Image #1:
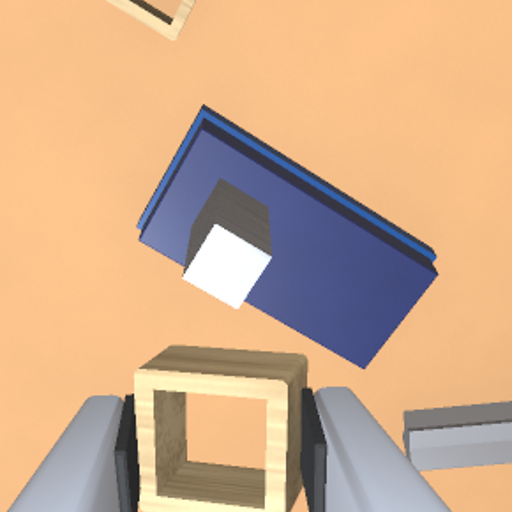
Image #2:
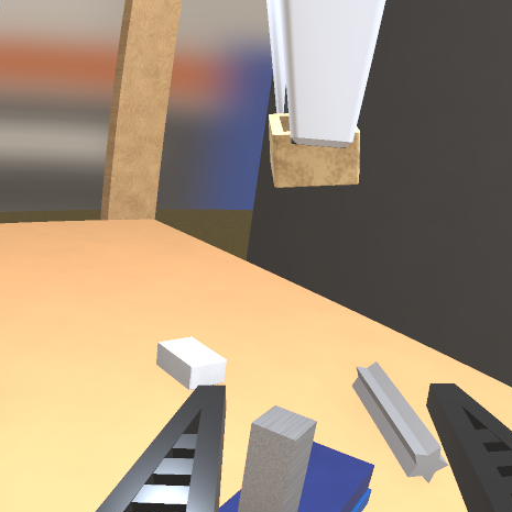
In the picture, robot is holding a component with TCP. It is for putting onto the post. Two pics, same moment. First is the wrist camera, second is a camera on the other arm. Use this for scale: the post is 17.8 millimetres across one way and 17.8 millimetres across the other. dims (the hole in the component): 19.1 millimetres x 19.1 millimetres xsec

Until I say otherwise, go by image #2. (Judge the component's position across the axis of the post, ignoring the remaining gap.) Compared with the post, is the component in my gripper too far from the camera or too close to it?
It's too far from the camera.
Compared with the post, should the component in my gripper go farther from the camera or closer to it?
It should go closer to the camera.
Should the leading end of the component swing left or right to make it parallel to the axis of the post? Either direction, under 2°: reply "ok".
Left
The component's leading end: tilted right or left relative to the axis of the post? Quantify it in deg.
9° right
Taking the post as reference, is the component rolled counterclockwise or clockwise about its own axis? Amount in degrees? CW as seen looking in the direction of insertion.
33° counterclockwise
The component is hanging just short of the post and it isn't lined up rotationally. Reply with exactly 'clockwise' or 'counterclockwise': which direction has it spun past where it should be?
counterclockwise
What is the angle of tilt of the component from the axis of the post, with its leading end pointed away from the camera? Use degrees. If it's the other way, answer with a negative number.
16
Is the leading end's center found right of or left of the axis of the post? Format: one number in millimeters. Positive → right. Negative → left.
-5.0
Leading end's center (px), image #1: (236, 417)
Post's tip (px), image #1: (226, 267)
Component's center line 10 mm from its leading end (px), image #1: (220, 436)
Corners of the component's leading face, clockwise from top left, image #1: (167, 343), (308, 353), (303, 490), (170, 474)
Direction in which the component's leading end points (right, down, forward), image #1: [0.29, -0.34, 0.89]
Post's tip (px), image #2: (285, 422)
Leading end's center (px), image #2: (312, 172)
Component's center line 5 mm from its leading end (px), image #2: (312, 157)
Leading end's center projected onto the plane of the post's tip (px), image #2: (272, 415)
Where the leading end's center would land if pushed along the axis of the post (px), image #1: (239, 251)
